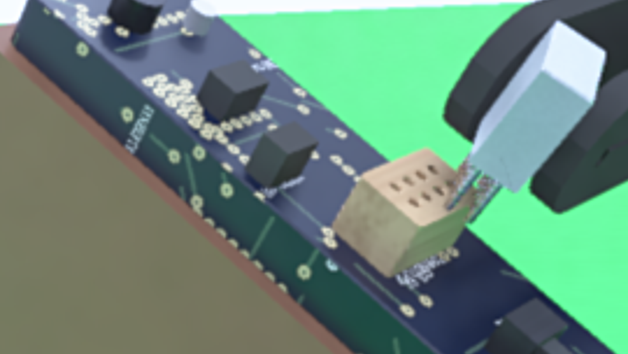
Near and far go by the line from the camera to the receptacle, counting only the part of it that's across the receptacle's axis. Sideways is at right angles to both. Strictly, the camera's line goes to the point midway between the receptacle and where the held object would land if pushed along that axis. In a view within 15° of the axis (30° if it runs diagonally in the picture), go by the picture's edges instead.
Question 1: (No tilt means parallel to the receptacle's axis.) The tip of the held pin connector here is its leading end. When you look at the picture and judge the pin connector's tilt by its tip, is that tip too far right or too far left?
The tip is too far left.
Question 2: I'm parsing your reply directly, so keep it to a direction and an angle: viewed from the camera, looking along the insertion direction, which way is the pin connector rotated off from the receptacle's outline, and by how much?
counterclockwise 24°
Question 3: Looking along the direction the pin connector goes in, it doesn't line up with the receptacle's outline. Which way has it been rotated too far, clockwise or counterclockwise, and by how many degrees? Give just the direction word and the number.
counterclockwise 24
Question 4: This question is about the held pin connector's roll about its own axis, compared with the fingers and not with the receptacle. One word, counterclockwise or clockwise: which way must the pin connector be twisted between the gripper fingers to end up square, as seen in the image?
clockwise
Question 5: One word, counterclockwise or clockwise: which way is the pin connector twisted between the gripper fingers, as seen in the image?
counterclockwise
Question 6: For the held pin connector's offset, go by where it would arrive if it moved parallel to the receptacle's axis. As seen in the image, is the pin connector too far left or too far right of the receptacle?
Too far right
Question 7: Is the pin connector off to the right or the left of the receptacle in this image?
The right
